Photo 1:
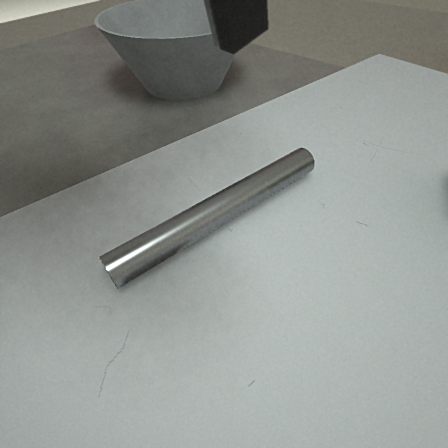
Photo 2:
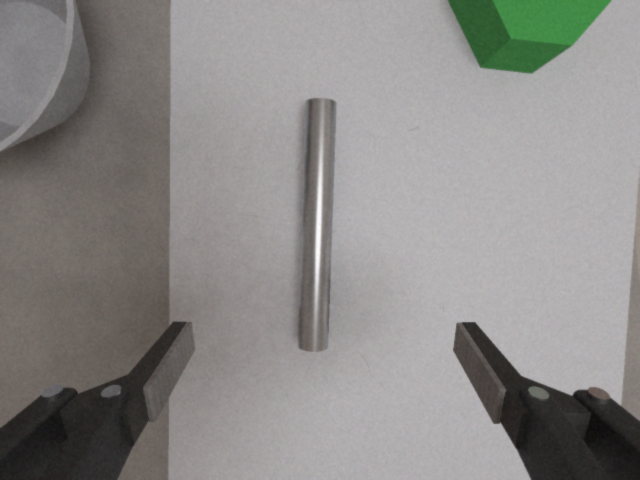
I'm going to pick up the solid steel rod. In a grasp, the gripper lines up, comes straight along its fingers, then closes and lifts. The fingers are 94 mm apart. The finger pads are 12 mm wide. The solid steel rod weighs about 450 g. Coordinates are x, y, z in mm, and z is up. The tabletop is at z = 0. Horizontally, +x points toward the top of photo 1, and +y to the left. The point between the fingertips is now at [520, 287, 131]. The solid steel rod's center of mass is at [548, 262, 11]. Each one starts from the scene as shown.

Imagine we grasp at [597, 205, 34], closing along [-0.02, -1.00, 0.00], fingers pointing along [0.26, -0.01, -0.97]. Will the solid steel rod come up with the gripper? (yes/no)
no

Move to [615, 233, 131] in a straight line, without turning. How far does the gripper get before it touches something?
All the way

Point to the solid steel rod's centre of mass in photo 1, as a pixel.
[222, 207]

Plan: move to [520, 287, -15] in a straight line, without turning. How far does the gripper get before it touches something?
About 130 mm

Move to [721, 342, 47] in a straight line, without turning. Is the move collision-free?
No.

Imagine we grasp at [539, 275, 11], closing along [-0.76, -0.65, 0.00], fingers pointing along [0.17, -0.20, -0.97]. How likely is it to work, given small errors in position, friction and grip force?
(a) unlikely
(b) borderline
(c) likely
c

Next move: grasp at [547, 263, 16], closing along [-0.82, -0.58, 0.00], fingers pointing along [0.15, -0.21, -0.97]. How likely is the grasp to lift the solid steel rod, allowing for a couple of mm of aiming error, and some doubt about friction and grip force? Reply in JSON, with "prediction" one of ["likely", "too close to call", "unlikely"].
{"prediction": "too close to call"}

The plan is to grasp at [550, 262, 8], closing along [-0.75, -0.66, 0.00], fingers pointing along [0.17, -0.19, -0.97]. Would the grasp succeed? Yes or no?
Yes

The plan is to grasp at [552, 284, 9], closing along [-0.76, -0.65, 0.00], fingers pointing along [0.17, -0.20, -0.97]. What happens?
It's held firmly, and lifts cleanly.

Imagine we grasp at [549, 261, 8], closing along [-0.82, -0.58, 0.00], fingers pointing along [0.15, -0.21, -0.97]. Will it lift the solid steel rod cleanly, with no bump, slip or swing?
Yes.

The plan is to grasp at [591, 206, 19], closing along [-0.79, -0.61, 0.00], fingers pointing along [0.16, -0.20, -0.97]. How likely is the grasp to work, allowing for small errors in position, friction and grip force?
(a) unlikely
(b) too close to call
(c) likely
a

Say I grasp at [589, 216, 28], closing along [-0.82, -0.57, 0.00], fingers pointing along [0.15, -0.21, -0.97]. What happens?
The fingers miss it, and close on air.

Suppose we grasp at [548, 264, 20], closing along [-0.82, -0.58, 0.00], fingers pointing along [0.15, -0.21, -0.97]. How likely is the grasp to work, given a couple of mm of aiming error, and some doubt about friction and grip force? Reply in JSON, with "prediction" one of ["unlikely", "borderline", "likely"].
{"prediction": "unlikely"}
